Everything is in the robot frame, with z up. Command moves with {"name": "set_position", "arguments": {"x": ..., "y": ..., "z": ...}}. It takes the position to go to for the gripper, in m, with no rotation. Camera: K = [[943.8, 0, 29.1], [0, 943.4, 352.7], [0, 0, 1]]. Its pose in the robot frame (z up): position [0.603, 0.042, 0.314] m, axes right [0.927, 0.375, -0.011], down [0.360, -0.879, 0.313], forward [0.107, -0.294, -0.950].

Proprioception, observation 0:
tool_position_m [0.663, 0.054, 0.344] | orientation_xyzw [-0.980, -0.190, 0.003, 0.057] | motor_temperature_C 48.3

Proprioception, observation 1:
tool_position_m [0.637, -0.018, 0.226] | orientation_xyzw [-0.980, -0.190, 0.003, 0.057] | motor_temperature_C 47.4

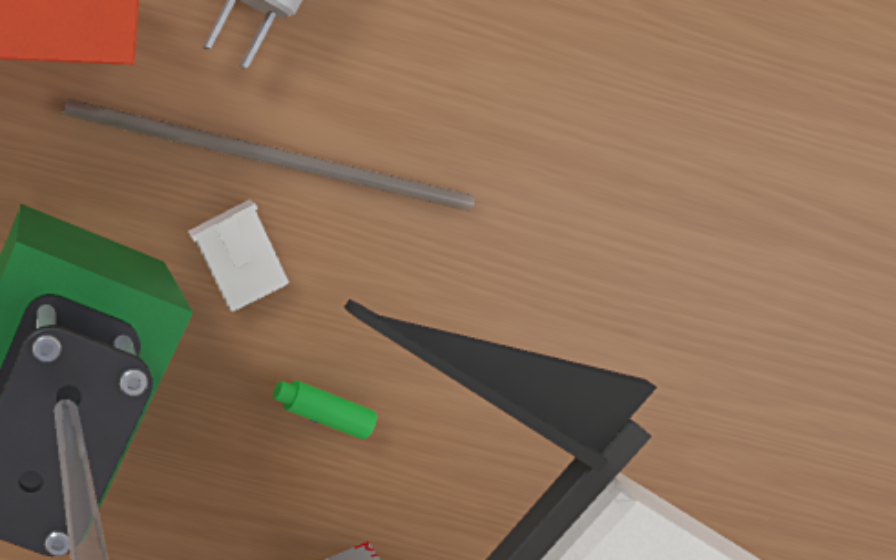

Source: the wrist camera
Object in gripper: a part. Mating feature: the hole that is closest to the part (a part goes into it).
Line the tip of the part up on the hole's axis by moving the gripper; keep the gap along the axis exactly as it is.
{"name": "set_position", "arguments": {"x": 0.638, "y": -0.018, "z": 0.226}}
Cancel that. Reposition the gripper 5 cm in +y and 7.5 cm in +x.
{"name": "set_position", "arguments": {"x": 0.712, "y": 0.032, "z": 0.226}}
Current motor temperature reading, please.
47.4 C
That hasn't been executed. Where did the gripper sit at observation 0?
[0.663, 0.054, 0.344]
